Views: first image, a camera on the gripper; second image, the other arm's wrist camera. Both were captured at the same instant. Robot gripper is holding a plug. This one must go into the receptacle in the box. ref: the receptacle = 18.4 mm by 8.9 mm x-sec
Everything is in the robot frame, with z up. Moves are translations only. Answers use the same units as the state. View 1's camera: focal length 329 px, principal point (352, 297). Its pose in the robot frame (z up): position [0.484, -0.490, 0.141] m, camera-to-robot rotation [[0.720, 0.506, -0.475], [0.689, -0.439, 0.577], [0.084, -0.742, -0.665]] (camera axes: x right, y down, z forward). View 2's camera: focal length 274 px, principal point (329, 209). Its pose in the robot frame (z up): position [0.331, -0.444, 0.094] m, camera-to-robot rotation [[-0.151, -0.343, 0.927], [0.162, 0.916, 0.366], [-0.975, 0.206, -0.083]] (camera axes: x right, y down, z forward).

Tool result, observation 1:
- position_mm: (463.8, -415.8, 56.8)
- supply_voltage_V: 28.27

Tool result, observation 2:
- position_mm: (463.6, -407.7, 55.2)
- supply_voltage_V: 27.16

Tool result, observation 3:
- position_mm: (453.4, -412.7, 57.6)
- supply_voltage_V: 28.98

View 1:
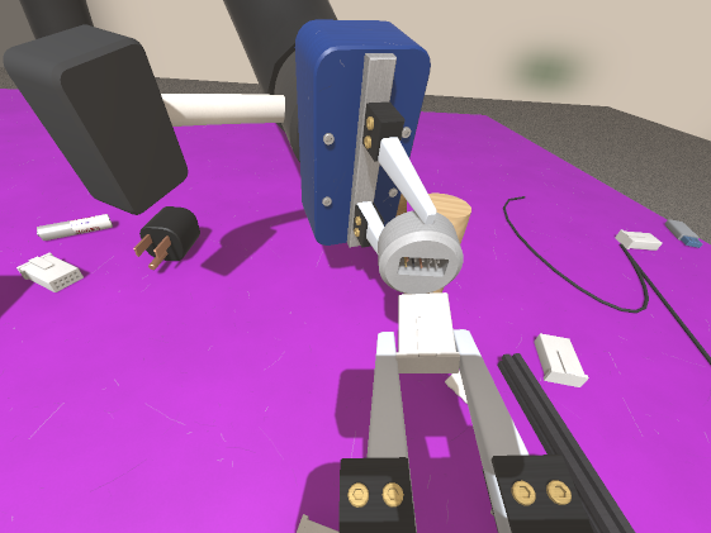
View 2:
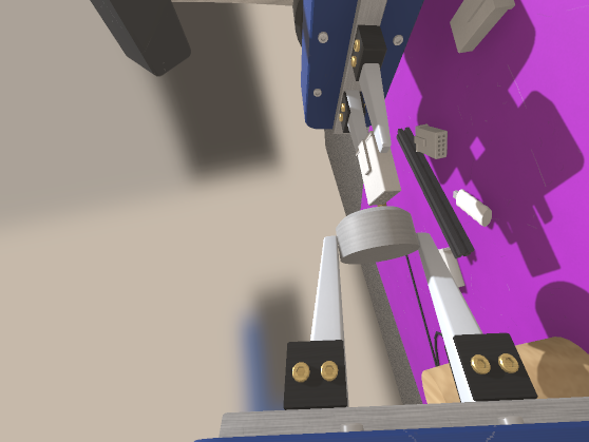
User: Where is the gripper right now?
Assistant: (453.4, -412.7, 57.6)
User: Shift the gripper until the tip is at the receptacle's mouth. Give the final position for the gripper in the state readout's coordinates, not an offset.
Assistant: (446.8, -407.2, 67.4)
